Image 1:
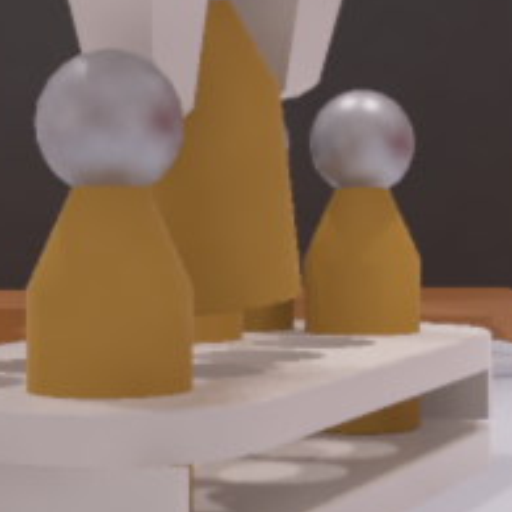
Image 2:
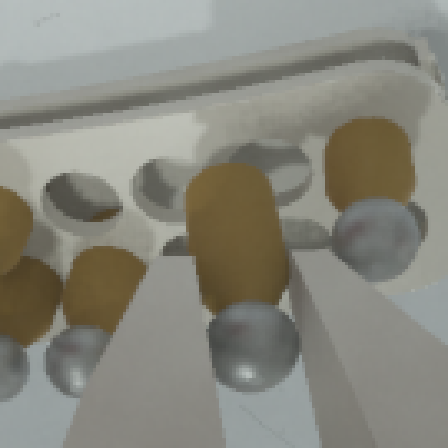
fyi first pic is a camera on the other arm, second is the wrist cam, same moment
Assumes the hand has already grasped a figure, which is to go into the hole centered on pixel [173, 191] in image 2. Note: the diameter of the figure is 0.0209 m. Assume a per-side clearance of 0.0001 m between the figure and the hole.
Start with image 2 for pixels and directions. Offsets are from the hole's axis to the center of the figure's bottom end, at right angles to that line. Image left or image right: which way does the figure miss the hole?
Image right
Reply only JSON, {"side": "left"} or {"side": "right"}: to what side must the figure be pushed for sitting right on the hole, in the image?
{"side": "left"}
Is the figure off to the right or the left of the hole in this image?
The right
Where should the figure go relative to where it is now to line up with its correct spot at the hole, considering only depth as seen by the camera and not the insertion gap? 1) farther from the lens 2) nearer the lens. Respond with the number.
1
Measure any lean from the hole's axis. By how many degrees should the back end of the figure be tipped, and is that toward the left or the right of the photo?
9°, toward the left.
